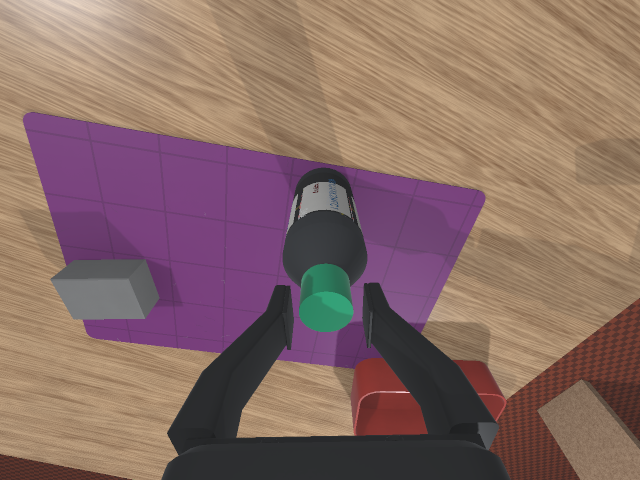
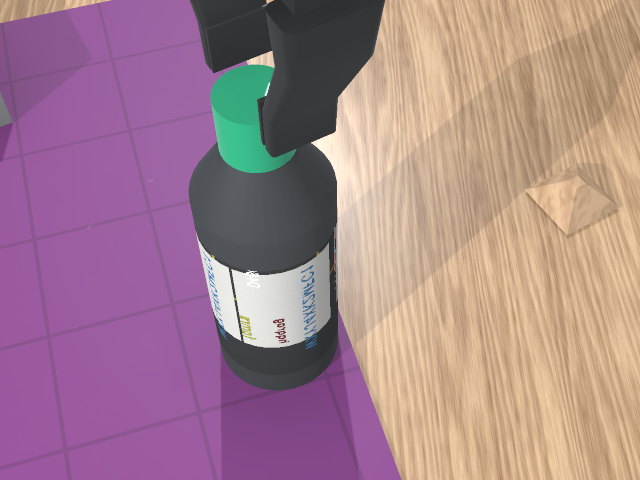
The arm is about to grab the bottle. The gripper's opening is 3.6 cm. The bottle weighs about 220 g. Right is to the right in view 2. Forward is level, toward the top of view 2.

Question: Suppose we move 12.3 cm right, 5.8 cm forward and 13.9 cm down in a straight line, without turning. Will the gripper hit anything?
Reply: No.
